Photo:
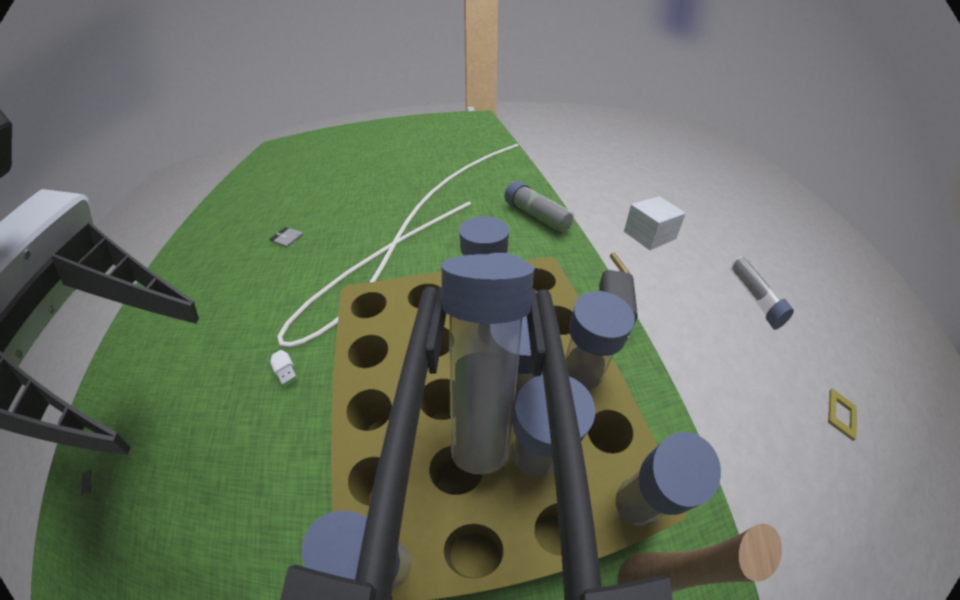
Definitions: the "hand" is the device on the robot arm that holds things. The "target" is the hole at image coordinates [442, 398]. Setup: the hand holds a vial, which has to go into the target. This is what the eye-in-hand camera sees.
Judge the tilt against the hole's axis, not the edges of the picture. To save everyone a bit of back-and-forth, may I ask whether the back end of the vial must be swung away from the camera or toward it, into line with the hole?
Toward

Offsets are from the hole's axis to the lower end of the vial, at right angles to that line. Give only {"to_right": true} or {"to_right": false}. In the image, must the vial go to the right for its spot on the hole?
{"to_right": false}

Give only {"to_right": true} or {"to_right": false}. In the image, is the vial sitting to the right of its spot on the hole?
{"to_right": true}

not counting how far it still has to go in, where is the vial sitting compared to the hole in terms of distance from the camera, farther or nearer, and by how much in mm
nearer, 37.3 mm

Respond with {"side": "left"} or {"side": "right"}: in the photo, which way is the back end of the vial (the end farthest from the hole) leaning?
{"side": "right"}
